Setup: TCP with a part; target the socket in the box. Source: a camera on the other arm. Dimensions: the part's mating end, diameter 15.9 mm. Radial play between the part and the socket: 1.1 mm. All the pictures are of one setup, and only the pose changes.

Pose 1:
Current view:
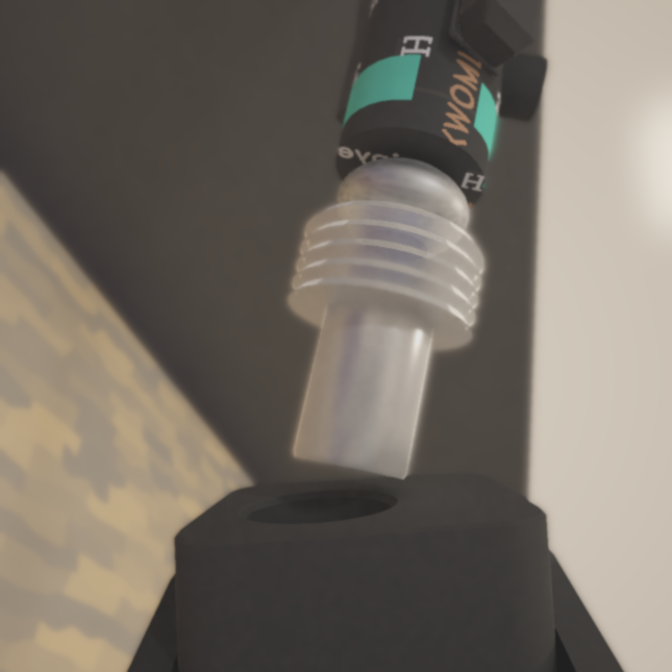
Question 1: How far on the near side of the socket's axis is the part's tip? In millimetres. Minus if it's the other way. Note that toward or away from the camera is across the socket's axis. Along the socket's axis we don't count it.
-4.9
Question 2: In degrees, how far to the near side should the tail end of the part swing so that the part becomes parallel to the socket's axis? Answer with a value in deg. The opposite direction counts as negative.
8
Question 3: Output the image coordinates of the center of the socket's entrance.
[319, 504]

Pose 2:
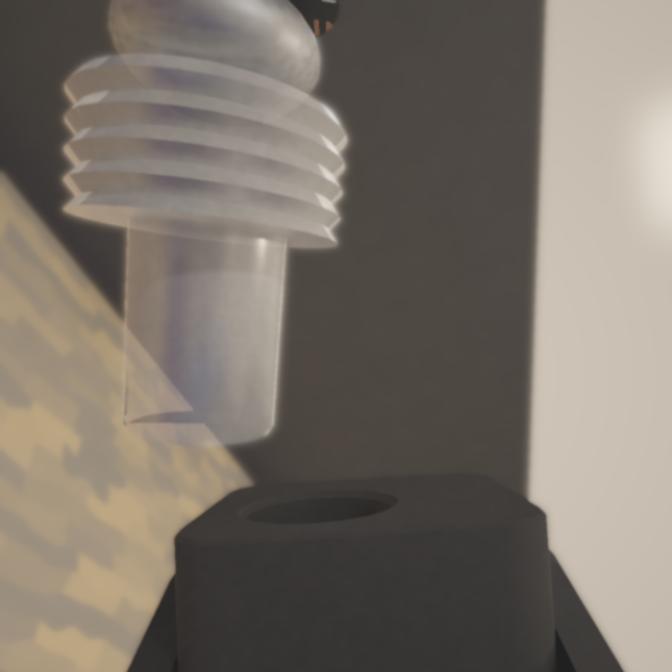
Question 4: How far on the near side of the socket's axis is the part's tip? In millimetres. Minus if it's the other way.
5.8
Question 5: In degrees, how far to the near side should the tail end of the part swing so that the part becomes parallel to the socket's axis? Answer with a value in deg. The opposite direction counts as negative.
-12
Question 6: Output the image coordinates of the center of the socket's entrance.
[319, 504]

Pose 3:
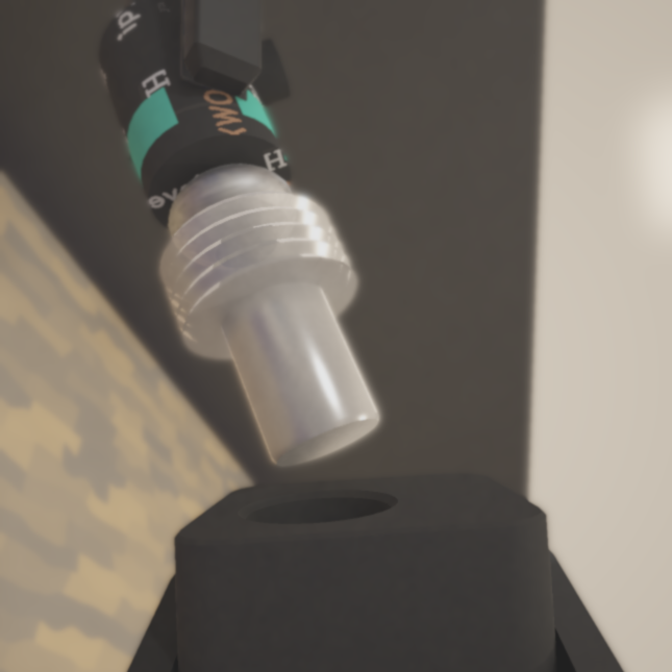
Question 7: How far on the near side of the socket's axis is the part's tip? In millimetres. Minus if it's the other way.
-5.4
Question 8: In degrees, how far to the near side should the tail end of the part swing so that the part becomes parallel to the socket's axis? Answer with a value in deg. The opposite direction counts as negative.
17
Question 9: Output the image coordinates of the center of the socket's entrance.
[319, 504]
